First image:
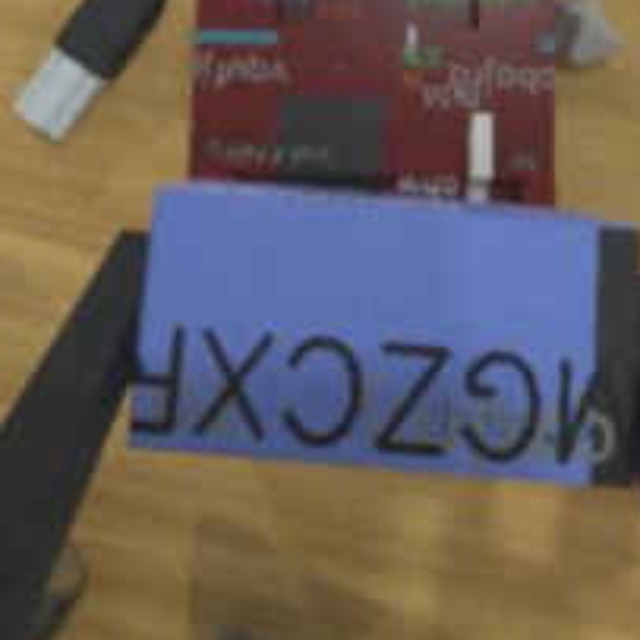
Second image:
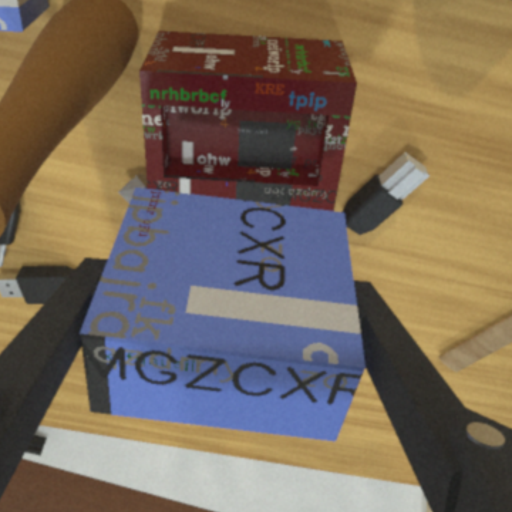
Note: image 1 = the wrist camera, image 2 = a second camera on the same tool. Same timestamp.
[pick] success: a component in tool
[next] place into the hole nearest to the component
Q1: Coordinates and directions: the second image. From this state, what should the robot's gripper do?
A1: Twist the component 3 degrees anticlockwise, as seen from its back end. Then push it straight in.

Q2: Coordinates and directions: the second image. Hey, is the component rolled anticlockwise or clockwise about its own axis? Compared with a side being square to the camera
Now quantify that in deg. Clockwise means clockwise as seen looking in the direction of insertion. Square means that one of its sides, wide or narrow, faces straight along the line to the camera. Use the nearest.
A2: 0 degrees
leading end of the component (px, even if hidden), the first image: x=375, y=287
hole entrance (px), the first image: x=372, y=253
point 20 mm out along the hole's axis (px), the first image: x=372, y=267
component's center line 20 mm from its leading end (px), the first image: x=380, y=305
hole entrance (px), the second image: x=242, y=147
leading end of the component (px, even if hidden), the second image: x=235, y=237
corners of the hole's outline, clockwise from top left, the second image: x=160, y=105, x=329, y=115, x=318, y=186, x=163, y=177
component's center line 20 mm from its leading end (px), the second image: x=228, y=295
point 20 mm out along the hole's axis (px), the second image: x=240, y=182
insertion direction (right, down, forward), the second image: [0.03, -0.57, 0.82]
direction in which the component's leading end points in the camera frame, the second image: [0.07, -0.59, 0.80]
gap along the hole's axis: 44.8 mm
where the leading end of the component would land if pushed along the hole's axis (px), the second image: x=241, y=148
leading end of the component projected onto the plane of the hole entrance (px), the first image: x=375, y=252
